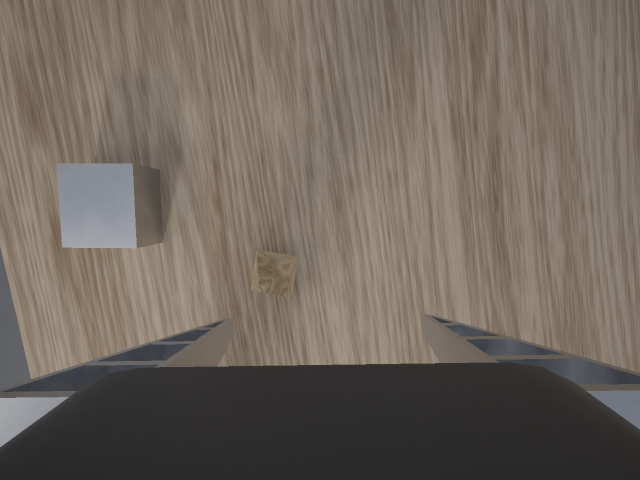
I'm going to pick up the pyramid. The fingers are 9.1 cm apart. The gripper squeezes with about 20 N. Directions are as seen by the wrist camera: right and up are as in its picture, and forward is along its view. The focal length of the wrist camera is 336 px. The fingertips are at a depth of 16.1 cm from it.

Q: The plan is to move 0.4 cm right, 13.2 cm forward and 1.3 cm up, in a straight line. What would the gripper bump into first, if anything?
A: The pyramid
